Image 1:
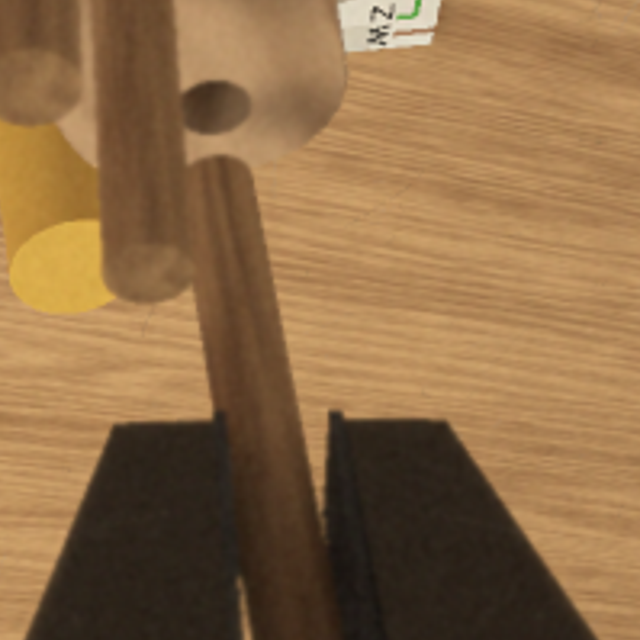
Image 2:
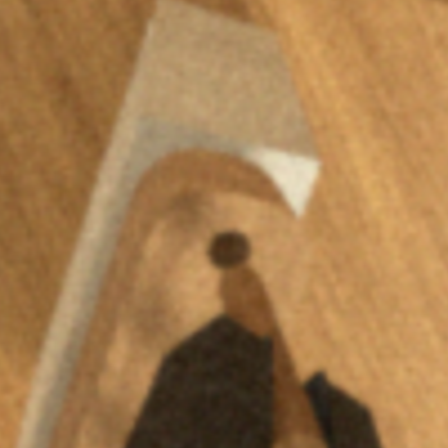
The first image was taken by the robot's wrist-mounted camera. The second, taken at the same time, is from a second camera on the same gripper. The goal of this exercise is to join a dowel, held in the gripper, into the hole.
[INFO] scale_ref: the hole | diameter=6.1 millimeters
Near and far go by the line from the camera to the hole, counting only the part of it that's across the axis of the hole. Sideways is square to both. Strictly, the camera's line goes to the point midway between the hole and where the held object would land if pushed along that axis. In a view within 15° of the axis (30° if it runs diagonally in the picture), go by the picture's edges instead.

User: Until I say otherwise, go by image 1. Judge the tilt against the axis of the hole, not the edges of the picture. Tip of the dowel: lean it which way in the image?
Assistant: Right

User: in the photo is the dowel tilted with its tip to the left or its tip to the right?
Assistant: left

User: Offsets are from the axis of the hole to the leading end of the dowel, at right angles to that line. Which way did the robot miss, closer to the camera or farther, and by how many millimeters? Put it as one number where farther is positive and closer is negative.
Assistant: -1.0 mm
